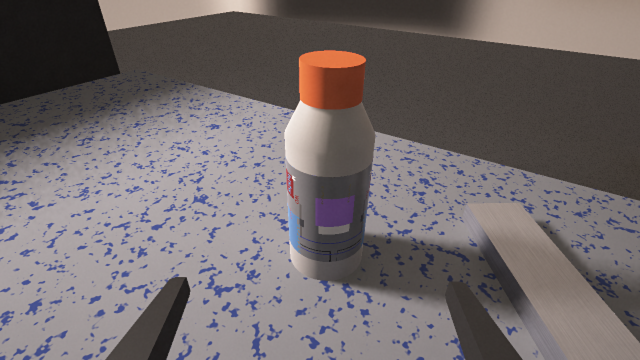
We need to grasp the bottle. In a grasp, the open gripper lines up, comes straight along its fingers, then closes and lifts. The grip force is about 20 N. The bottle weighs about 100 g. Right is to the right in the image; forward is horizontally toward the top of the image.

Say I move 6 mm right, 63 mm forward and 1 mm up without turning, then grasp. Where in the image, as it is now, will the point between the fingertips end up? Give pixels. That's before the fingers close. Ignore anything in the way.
(329, 185)

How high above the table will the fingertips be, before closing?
51 mm

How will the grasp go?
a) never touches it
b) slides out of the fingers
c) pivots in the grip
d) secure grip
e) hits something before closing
d
